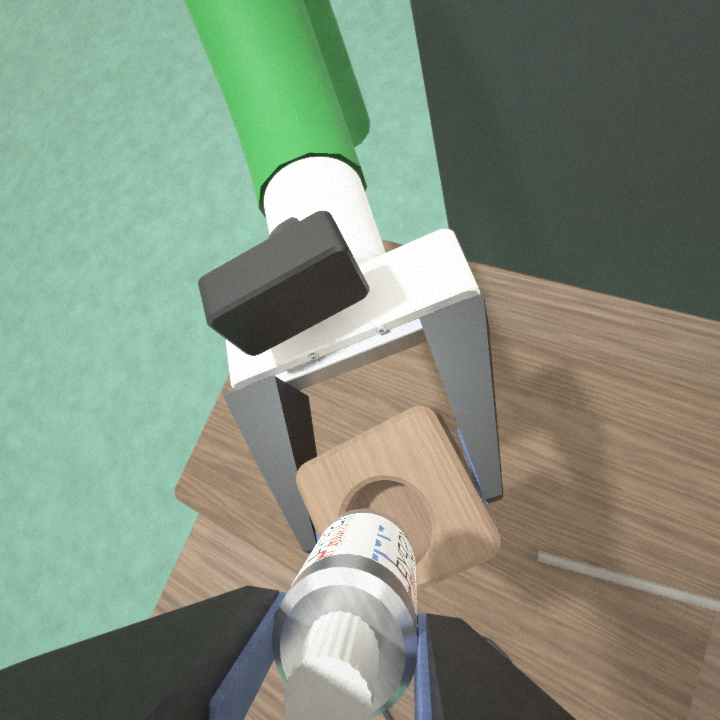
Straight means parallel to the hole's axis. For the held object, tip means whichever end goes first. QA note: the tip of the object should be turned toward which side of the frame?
Right
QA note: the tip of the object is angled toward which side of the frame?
Left
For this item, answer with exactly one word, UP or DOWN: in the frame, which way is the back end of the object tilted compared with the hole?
DOWN
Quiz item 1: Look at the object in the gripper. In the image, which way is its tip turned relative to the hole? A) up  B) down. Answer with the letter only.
A
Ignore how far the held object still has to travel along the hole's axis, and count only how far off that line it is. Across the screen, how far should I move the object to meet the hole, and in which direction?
4.5 mm to the left
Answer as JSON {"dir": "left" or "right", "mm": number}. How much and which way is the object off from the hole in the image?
{"dir": "right", "mm": 4.5}
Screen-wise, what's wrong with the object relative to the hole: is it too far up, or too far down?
It's too far up on the screen.
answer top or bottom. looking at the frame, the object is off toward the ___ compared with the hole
top
